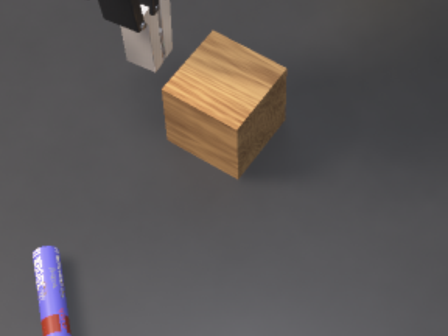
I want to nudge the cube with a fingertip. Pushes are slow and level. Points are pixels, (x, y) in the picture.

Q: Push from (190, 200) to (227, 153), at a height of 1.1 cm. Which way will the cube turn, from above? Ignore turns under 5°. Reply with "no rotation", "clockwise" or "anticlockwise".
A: anticlockwise

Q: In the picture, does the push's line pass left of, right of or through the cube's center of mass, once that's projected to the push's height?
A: Right of it
